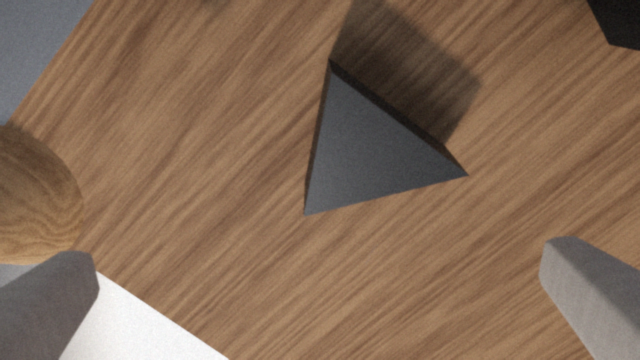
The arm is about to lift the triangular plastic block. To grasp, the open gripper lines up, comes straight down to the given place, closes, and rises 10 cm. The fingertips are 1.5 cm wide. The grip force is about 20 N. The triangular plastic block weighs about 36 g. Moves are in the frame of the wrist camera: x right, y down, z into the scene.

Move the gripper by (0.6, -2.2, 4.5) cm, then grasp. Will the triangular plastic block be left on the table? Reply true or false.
false

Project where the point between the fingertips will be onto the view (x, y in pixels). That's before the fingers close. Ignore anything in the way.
(338, 179)

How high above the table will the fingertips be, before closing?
2.5 cm
